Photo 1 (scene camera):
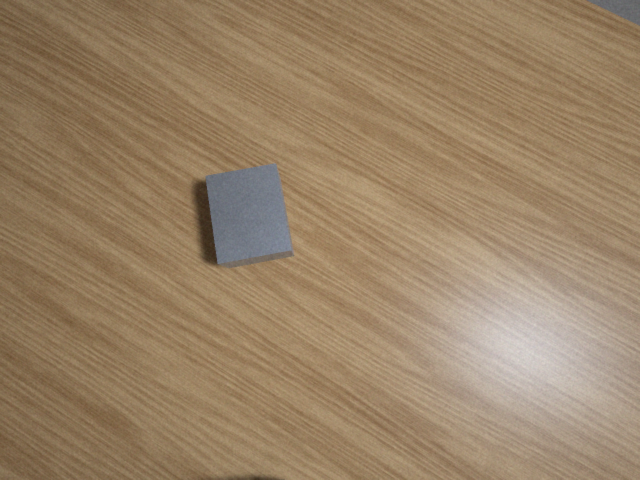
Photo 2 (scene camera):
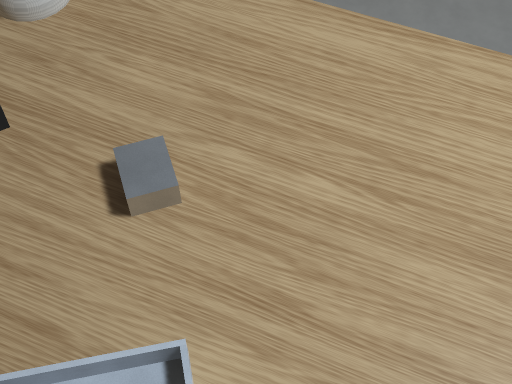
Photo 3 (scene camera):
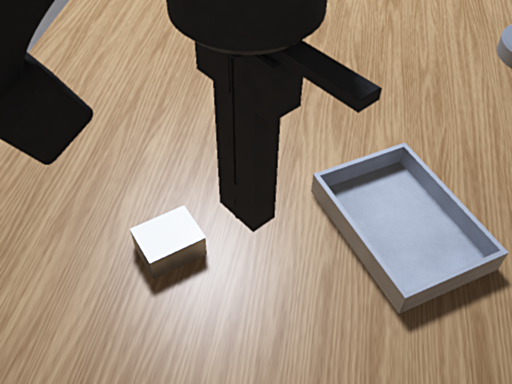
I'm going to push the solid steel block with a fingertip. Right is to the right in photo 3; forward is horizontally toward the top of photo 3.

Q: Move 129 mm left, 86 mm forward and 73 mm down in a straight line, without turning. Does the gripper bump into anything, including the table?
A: No
